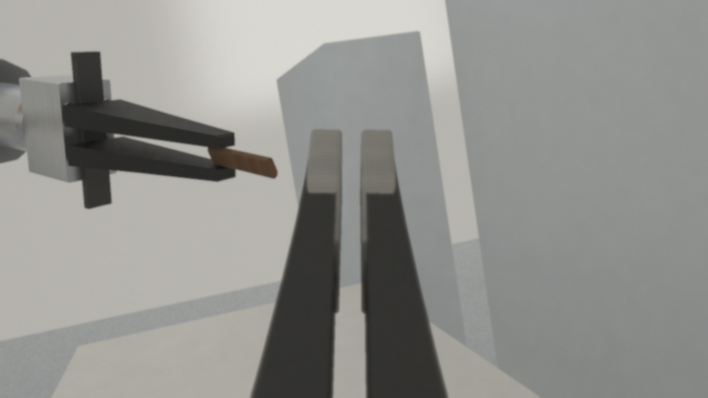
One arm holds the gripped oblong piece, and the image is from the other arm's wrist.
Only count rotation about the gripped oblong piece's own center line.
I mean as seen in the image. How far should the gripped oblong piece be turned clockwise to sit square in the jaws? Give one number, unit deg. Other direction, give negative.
25
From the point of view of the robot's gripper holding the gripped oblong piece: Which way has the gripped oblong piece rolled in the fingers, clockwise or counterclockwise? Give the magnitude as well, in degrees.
25° clockwise
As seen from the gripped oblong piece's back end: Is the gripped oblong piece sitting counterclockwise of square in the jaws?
no
